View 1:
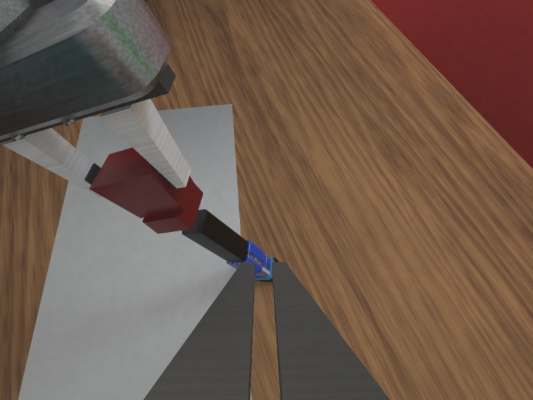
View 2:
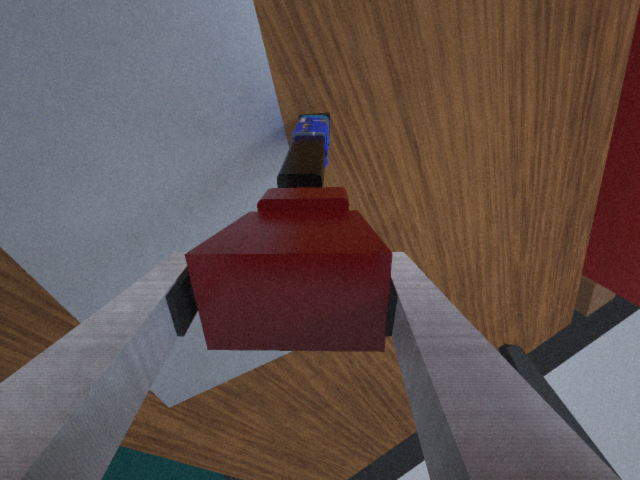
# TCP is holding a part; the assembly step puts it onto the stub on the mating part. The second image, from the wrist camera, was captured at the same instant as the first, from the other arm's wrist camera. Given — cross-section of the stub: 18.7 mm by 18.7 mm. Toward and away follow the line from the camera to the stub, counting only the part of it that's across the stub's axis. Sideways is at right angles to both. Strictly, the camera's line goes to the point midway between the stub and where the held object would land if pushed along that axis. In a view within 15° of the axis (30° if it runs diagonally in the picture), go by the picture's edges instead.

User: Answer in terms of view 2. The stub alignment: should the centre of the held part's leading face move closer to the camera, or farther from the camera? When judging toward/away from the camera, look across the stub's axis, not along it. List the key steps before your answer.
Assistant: View 2: leading end at [307, 225], stub at [299, 195]
View 1: leading end at [180, 212], stub at [194, 221]
Let g be the gap along the axis, d the offset away from view 2's camera, and s the offset to the right in view 2
s ≈ 5.2 mm
In view 2 it looks 10.4 mm out along the axis: 0.42 g + 0.91 d - 0.04 s = 10.4
In view 1 it looks 10.7 mm out along the axis: 0.71 g - 0.25 d - 0.65 s = 10.7
Solving: g = 20.6 mm, d = 2.2 mm
So: closer

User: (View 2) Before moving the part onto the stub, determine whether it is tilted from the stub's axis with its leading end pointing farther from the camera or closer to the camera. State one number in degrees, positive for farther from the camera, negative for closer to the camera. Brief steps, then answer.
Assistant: If it were straight, the part would be seen about 30° from end-on
It's seen about 22° from end-on
Its back end leans 30 - 22 = 8° closer to the camera, so its leading end points farther from the camera
So: +8

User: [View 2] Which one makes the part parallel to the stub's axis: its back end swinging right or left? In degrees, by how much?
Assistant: 2 degrees right

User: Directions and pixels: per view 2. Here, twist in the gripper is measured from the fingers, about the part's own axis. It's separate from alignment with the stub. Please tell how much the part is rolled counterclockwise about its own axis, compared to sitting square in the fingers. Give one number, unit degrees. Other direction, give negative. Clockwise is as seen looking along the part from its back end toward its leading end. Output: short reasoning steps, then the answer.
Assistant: Across its leading end, its midline runs from [269, 226] to [347, 225]
Square in the fingers, that would run from [269, 225] to [346, 226]
So it's rolled about 2° counterclockwise
So: +2

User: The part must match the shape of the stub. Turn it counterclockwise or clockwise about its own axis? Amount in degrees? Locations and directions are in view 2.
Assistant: 2 degrees clockwise

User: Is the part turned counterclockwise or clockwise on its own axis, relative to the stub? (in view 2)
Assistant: counterclockwise

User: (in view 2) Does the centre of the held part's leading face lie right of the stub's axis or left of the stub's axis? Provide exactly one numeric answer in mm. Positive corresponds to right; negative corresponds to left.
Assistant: +5.2

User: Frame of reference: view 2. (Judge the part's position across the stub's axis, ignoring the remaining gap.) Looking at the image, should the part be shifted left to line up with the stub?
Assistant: Yes

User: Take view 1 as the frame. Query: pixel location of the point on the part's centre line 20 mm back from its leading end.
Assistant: [160, 194]

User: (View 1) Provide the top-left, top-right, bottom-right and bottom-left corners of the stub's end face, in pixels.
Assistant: [186, 211], [207, 208], [202, 233], [181, 235]

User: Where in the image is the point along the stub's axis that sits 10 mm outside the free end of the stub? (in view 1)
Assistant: [185, 216]

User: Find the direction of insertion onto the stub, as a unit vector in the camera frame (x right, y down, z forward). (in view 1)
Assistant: [0.42, 0.46, 0.78]

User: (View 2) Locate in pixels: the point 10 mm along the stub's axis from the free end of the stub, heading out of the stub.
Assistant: [297, 205]

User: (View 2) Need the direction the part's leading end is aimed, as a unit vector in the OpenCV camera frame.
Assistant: [0.04, -0.42, 0.91]

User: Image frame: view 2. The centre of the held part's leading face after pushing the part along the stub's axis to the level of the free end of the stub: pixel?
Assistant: [311, 201]

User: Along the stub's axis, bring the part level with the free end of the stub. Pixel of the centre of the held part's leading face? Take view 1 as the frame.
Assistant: [198, 225]

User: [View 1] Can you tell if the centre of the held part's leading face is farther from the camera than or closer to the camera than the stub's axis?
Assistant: closer
